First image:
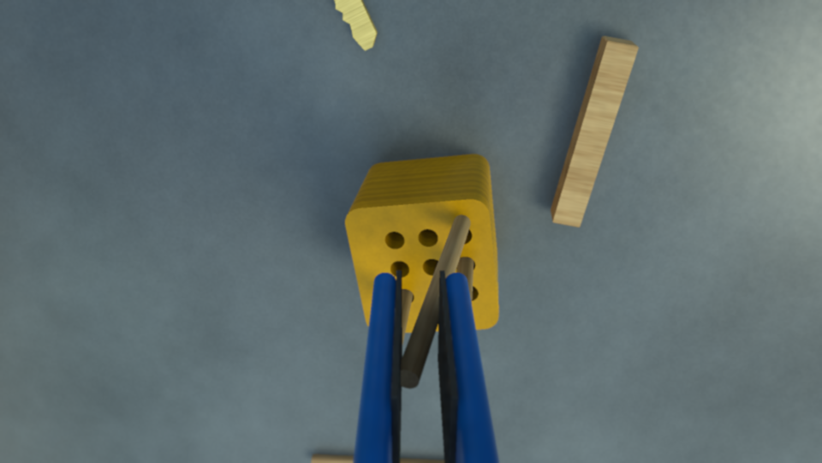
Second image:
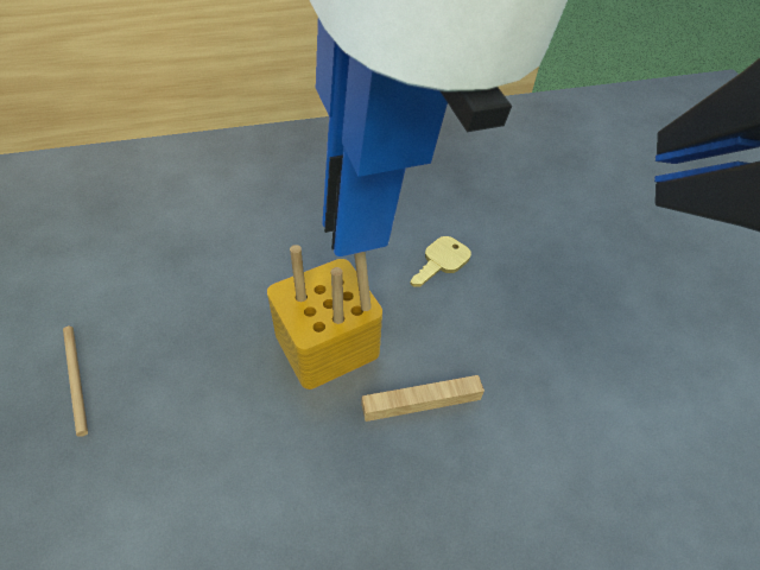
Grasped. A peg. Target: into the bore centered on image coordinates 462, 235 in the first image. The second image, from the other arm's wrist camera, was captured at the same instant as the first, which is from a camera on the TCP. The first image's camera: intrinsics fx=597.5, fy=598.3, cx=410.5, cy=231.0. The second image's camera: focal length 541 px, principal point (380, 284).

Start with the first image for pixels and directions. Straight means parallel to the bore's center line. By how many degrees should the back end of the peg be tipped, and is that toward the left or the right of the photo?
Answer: 7°, toward the right.
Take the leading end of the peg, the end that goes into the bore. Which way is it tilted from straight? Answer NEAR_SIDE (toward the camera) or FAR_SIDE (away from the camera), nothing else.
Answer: NEAR_SIDE
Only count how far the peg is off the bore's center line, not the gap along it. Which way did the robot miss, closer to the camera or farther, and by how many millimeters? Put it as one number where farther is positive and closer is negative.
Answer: -4.2 mm
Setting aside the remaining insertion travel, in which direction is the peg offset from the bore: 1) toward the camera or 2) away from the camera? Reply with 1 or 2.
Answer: 1
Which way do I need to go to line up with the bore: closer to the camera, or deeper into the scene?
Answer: Deeper into the scene.
